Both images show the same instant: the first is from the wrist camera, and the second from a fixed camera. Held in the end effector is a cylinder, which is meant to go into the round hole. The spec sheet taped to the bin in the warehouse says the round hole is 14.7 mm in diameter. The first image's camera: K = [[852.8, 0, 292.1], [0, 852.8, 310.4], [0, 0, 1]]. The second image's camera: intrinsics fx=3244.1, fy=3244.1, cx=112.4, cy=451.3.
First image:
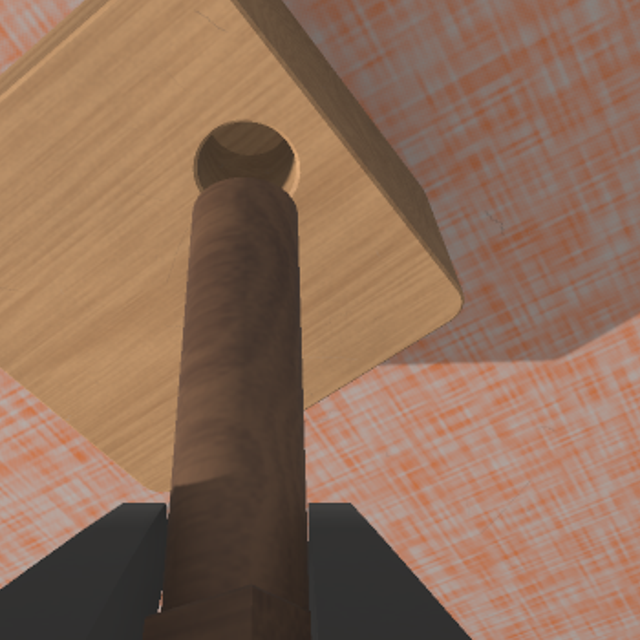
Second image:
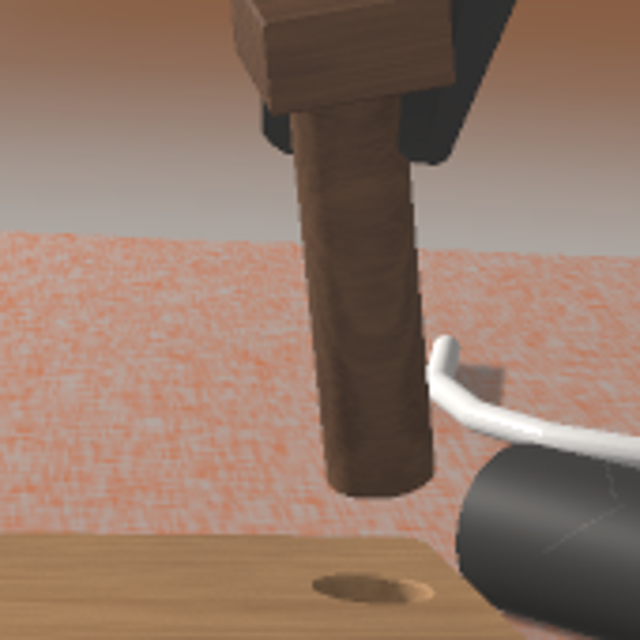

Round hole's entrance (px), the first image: (246, 170)
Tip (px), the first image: (245, 216)
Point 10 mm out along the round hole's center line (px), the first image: (245, 199)
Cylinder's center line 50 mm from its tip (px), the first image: (236, 588)
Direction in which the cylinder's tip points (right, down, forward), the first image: [-0.02, -0.78, 0.62]
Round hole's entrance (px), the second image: (372, 588)
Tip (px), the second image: (380, 472)
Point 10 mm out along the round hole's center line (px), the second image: (377, 513)
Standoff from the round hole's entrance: 15 mm
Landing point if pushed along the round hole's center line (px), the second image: (373, 588)
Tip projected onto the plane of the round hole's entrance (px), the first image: (247, 170)
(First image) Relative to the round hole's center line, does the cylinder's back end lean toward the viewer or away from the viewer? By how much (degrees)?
Away, 18.7°
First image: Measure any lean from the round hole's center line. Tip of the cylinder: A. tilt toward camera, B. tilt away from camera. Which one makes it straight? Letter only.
B
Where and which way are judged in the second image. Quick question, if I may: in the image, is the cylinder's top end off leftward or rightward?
It is off 7.8° leftward.
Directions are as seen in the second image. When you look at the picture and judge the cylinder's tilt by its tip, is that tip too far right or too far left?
The tip is too far right.
